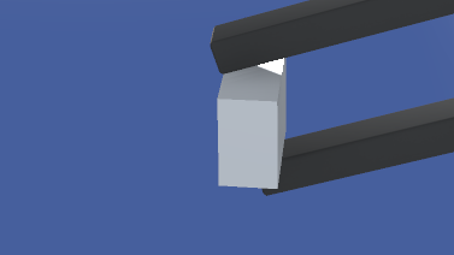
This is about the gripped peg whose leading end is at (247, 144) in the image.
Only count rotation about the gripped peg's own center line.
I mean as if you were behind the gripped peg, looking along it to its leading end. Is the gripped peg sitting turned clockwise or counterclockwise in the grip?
Counterclockwise

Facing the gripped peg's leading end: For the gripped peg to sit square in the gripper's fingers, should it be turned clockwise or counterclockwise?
Counterclockwise

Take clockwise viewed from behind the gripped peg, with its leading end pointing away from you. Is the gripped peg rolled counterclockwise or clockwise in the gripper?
Counterclockwise

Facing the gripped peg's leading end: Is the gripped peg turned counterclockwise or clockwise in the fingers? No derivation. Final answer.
Clockwise
